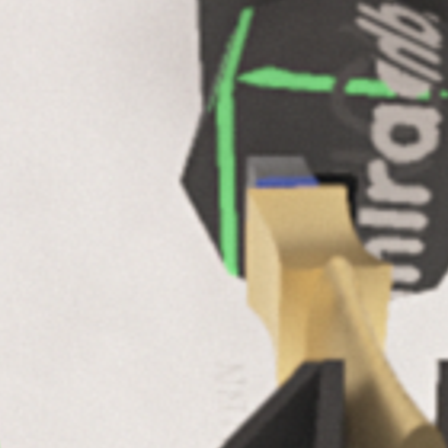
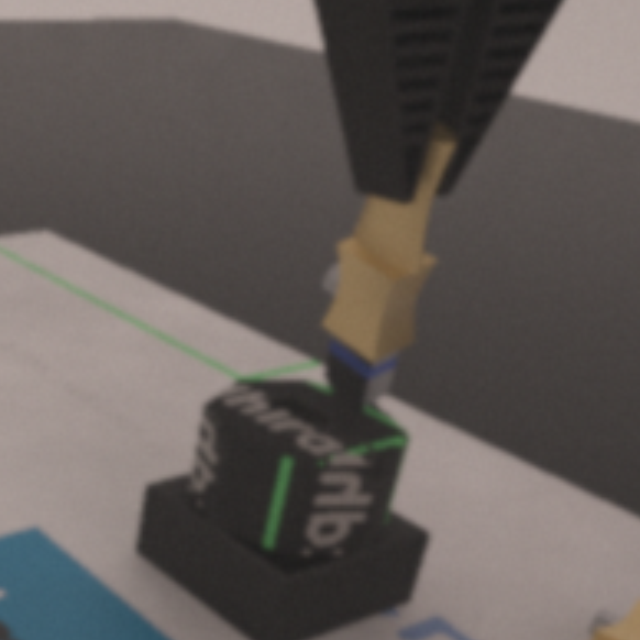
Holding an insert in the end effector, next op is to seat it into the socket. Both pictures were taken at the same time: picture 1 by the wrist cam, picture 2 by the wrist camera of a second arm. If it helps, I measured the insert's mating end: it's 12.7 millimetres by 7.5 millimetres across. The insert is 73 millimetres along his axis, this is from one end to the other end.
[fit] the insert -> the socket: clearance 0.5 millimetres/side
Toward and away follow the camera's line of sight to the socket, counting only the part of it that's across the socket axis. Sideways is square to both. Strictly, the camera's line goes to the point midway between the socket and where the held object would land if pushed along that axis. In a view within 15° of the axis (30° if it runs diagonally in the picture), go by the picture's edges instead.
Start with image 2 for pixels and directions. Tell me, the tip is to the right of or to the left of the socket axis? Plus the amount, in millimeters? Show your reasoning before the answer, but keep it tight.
Tip at [350, 402], socket at [302, 409]
Gap along the axis ≈ 3.0 mm
Pushed straight in, it lands at [348, 413]
Its miss has a component of 45.6 px right
Scale that way ≈ 4.41 px/mm
Offset = 45.6 / 4.41 = 10.3 mm
Answer: 10.3 mm right
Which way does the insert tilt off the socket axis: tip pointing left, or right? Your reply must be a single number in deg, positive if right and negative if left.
1
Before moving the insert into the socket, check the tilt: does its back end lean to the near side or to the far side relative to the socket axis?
Near side
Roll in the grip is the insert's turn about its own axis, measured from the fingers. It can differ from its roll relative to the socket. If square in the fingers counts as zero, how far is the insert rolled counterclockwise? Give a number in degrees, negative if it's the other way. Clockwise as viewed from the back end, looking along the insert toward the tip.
-5
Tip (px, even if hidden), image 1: [266, 184]
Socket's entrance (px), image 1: [328, 213]
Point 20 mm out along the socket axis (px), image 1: [319, 296]
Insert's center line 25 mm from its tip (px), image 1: [300, 260]
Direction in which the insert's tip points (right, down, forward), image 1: [-0.27, -0.50, 0.82]
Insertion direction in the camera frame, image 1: [0.02, -0.66, 0.75]
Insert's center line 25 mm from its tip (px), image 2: [370, 319]
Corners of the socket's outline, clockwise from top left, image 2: [268, 401], [293, 395], [336, 417], [311, 424]
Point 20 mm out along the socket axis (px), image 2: [319, 331]
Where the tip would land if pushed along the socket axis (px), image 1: [268, 173]
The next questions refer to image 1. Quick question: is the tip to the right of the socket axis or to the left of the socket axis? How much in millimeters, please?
9.5 mm left
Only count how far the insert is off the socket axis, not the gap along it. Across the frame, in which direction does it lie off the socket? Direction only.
left
